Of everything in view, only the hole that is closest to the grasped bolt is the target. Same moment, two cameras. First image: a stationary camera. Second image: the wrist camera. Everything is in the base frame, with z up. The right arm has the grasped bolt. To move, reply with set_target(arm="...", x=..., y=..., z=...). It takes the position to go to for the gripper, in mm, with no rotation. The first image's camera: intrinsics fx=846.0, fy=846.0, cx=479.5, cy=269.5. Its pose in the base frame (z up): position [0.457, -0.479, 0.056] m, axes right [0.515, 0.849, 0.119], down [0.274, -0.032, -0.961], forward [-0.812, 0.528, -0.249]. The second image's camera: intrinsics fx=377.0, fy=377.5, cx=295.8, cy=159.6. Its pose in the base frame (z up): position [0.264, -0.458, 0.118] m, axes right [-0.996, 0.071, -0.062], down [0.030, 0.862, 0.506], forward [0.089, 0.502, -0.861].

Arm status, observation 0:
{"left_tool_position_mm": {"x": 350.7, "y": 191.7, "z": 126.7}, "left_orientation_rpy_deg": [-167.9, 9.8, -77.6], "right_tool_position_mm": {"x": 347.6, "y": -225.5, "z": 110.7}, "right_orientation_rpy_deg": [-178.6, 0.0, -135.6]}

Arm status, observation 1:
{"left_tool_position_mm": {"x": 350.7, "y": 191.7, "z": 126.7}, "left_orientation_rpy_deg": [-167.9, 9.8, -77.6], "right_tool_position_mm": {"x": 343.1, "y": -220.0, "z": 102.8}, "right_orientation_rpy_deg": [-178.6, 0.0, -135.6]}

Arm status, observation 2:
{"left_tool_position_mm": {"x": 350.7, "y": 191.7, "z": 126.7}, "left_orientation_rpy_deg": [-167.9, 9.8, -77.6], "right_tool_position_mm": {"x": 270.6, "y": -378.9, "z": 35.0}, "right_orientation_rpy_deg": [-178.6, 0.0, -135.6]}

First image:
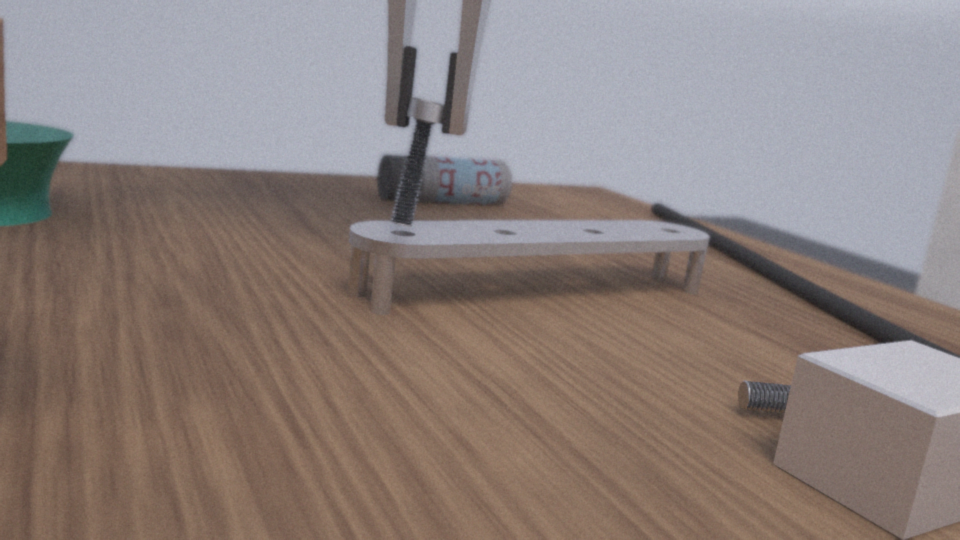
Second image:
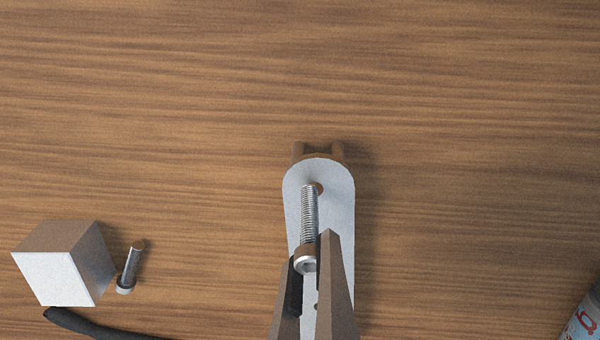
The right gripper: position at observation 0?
{"x": 347.6, "y": -225.5, "z": 110.7}
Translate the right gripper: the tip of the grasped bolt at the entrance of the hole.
set_target(arm="right", x=268.9, y=-377.2, z=32.2)
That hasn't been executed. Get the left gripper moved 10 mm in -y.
set_target(arm="left", x=350.7, y=181.7, z=126.7)
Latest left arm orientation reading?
[-167.9, 9.8, -77.6]
